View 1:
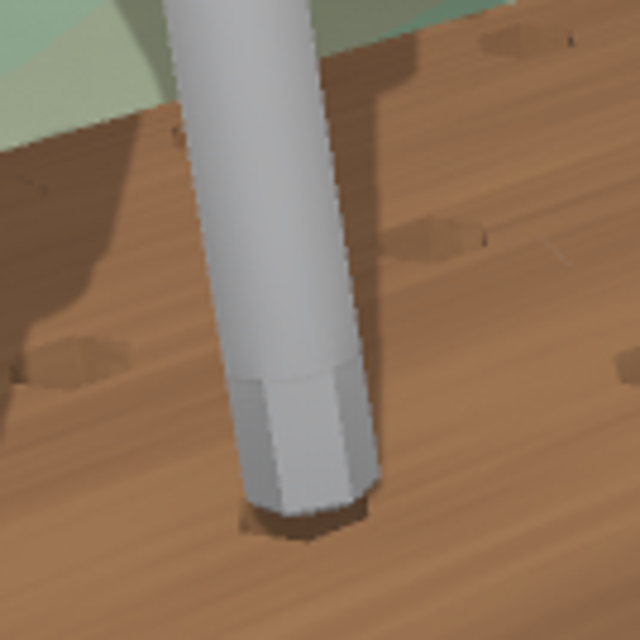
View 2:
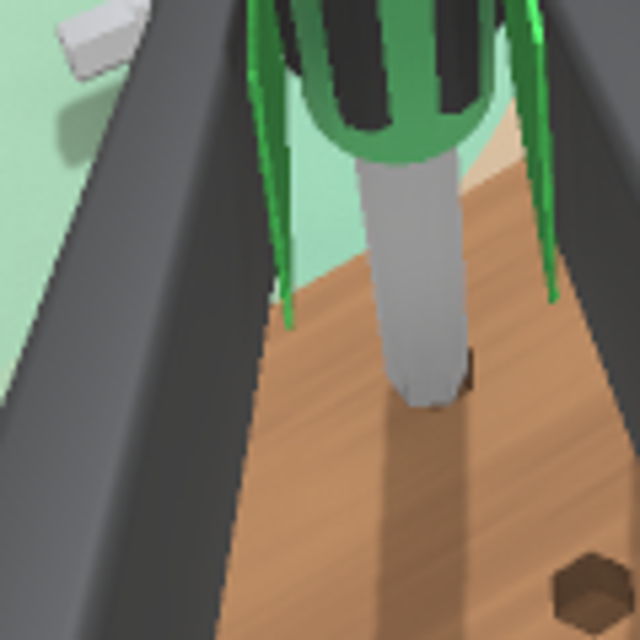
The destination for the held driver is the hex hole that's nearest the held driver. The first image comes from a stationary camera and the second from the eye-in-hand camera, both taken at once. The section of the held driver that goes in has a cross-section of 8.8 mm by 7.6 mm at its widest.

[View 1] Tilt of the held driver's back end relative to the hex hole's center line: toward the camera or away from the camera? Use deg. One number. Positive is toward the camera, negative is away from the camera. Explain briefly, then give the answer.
Leading end at [314, 495]
20 mm back along its center line: [269, 213]
If it were straight, that would be at [288, 225]
The difference has a component of 16.3 px away from the camera
At about 6.13 px/mm, that's 16.3 / 6.13 = 2.7 mm
Its back end leans asin(2.7 / 20) = 8° that way, so its leading end points toward the camera
Answer: -8
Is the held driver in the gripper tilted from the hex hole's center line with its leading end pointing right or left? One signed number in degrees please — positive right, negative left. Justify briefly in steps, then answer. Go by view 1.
Leading end at [314, 495]
20 mm back along its center line: [269, 213]
If it were straight, that would be at [288, 225]
The difference has a component of 17.0 px left
At about 15.93 px/mm, that's 17.0 / 15.93 = 1.1 mm
Its back end leans asin(1.1 / 20) = 3° that way, so its leading end points right
Answer: +3
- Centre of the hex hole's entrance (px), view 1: [304, 508]
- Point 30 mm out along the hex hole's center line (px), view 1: [263, 96]
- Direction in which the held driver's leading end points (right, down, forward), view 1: [0.07, 0.95, 0.29]
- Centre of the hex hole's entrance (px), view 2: [435, 372]
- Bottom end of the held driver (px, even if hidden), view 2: [427, 373]
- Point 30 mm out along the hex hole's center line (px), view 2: [407, 226]
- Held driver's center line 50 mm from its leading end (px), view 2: [408, 174]
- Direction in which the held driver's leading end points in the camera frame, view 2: [0.09, 0.48, 0.87]
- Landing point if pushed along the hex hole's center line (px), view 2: [428, 375]
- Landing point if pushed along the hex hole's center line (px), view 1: [315, 504]
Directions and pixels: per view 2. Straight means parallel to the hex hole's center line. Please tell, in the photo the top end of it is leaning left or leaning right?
right
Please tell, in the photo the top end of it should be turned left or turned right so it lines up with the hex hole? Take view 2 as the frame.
left
